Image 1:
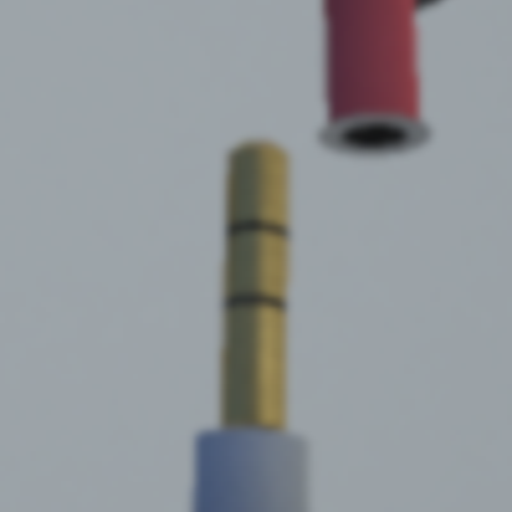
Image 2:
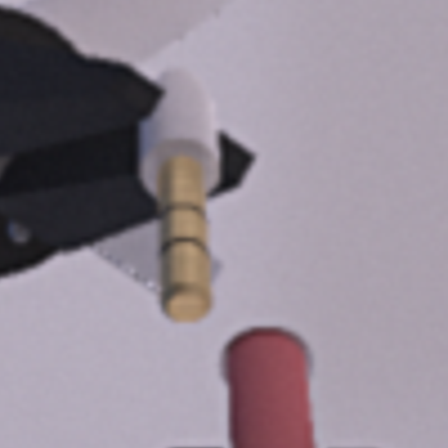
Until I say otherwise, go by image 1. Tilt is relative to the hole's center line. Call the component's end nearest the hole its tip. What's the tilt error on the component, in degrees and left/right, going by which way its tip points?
2° right
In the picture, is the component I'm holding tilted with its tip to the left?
No
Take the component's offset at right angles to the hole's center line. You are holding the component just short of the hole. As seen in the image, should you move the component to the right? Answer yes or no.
Yes
